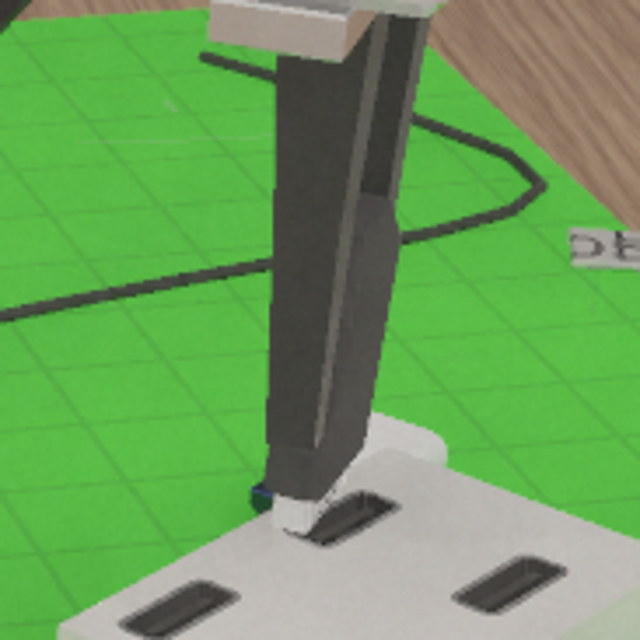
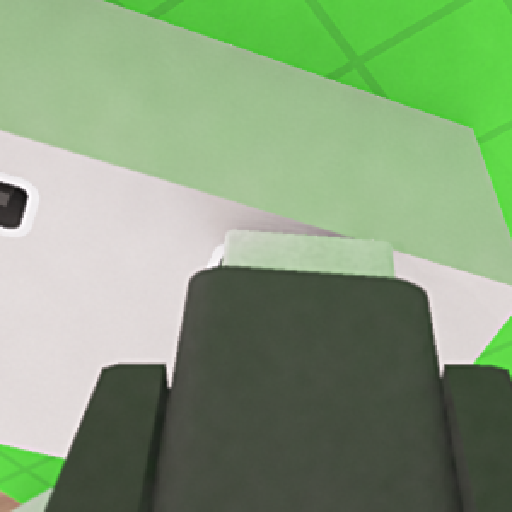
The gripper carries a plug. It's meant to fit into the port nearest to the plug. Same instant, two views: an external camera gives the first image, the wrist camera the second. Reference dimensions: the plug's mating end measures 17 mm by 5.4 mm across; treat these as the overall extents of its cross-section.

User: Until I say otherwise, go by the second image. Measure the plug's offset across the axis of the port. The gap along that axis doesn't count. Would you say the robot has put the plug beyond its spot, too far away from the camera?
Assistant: No

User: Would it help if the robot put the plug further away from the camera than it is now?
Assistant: Yes

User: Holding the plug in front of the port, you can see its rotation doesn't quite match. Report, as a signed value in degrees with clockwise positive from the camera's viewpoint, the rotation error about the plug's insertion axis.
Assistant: -16.7 degrees

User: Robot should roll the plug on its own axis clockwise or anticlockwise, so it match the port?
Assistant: clockwise

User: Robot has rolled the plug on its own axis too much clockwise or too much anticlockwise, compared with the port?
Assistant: anticlockwise

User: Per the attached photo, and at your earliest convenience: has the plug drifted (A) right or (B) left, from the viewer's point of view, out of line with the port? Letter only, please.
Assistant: A

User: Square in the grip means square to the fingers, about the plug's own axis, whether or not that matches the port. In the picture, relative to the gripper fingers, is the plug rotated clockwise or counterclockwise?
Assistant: It's rotated clockwise.

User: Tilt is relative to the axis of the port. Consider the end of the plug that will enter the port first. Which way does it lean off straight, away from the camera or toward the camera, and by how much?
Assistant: Toward the camera, 3.5°

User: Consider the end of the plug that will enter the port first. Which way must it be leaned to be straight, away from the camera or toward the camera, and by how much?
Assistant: Away from the camera, 3.5°

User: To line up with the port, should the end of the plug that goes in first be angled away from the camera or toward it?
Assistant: away
